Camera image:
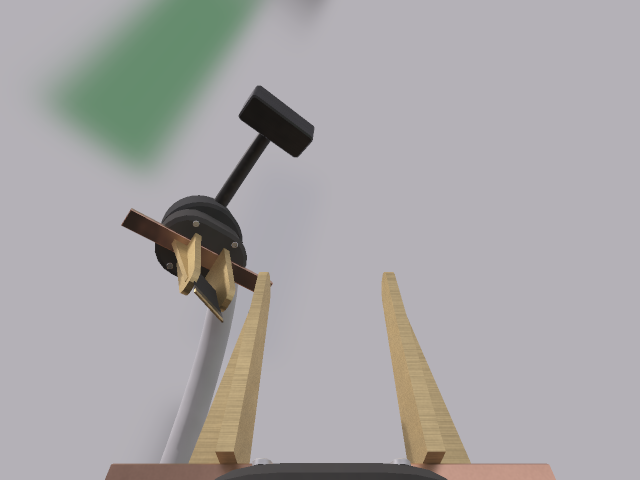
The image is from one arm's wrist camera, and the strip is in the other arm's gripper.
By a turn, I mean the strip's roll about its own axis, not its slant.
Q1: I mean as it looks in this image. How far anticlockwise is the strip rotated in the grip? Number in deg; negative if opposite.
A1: -21.9
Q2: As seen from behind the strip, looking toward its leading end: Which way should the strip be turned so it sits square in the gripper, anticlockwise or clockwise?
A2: Clockwise
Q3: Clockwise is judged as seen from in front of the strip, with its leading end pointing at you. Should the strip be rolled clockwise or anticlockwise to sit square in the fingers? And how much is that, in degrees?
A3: Anticlockwise, 21.9°
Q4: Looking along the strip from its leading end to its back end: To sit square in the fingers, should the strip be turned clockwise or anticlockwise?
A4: Anticlockwise
